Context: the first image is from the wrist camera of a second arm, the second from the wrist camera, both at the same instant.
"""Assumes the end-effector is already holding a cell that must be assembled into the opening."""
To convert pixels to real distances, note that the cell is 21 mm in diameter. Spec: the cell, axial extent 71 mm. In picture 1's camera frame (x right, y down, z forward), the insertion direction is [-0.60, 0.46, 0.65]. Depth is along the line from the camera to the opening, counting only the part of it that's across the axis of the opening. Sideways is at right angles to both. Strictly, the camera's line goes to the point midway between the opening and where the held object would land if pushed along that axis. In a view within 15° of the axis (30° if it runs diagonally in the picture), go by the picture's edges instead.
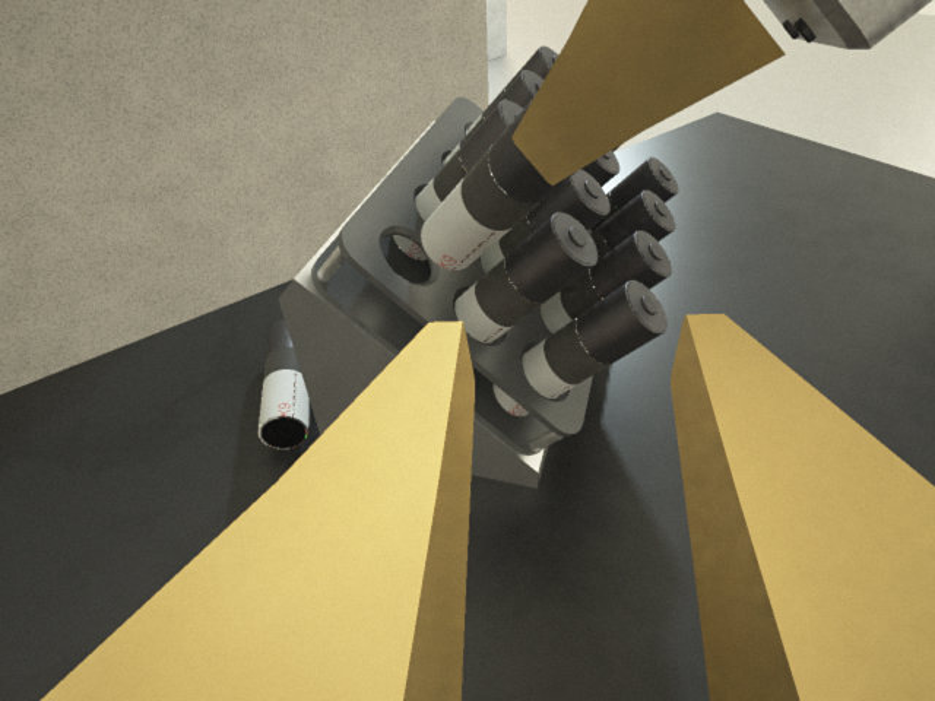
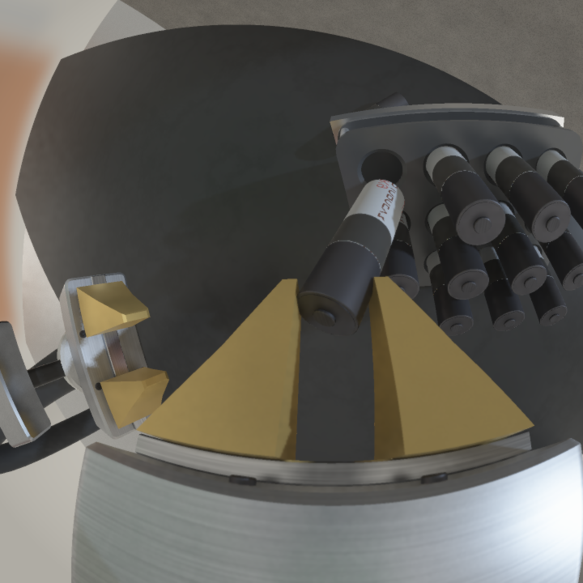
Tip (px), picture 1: (448, 242)
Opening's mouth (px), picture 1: (410, 255)
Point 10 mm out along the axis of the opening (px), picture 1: (425, 239)
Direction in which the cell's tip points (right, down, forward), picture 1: [-0.46, 0.28, 0.84]
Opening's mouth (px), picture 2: (382, 172)
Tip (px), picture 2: (382, 199)
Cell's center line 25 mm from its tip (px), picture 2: (369, 228)
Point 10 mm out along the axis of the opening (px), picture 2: (384, 180)
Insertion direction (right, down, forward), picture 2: [0.19, -0.77, 0.61]
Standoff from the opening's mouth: 17 mm
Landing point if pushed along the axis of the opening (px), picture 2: (380, 182)
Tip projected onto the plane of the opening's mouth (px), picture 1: (421, 269)
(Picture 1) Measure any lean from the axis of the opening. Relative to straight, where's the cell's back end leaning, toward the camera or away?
It's leaning toward the camera.
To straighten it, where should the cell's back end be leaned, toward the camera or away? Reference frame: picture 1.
It should be leaned away from the camera.
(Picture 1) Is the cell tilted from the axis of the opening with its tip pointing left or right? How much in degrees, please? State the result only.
0°
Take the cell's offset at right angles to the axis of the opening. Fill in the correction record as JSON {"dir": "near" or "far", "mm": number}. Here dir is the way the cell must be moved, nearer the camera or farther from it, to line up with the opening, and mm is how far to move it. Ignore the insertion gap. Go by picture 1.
{"dir": "far", "mm": 1}
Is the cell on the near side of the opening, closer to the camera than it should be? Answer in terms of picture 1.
Yes
